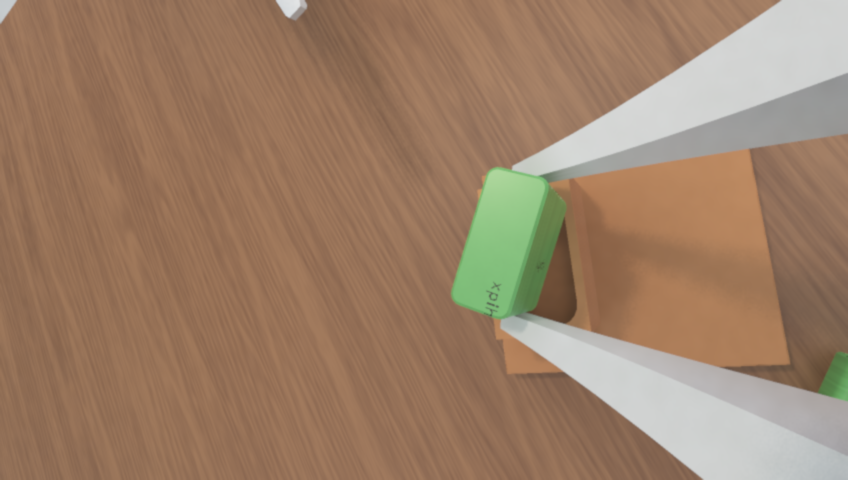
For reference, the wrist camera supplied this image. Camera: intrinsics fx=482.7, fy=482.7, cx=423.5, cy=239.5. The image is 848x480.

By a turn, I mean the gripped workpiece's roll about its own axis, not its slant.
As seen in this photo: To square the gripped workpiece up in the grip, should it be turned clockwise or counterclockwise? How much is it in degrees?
Counterclockwise, 13°

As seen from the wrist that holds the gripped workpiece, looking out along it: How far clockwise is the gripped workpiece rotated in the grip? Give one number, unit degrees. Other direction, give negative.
13

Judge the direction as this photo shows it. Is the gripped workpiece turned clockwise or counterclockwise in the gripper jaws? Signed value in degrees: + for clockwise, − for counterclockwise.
13

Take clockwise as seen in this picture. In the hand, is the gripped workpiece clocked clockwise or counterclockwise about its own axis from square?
Clockwise

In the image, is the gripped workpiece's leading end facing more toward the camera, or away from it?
Away
